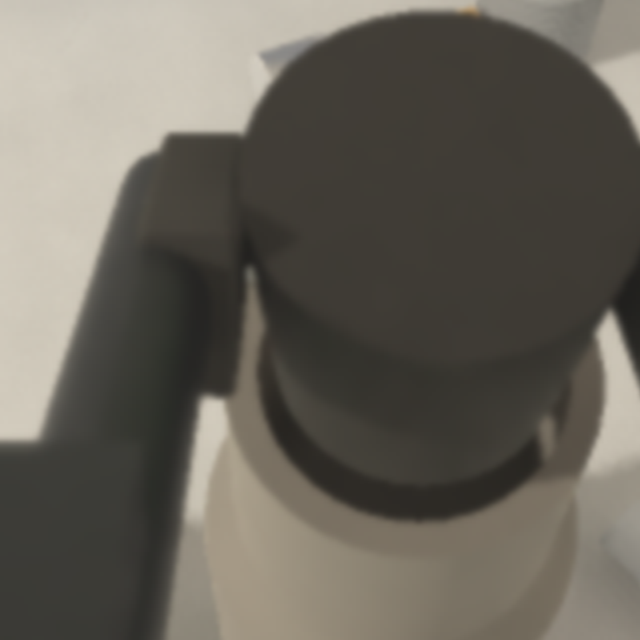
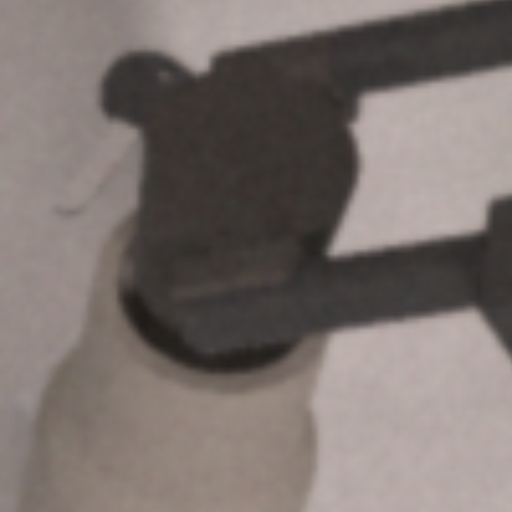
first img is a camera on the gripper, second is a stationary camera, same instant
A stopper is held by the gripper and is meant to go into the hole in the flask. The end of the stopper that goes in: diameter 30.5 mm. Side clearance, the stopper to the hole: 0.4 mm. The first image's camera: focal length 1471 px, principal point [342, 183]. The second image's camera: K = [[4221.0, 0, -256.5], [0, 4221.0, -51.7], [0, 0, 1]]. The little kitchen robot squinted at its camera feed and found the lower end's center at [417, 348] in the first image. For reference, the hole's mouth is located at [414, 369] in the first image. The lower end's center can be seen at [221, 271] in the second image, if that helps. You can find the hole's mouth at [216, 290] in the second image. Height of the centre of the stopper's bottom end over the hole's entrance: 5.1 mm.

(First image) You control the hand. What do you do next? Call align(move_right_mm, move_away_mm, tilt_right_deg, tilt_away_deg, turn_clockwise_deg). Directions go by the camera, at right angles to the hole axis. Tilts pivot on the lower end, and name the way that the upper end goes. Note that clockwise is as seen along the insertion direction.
align(0.0, 0.1, 0, 0, 0)
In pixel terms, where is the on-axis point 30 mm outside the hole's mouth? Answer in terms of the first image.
[437, 217]
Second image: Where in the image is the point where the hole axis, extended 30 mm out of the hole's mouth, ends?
[245, 178]
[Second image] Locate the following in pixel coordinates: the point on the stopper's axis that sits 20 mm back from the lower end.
[240, 197]
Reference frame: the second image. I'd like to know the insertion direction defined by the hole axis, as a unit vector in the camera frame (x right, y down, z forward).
[-0.06, 0.62, 0.78]
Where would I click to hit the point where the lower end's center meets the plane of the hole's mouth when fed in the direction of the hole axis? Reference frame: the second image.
[216, 290]
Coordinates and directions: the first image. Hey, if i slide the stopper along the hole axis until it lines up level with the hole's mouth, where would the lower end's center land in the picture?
[414, 370]
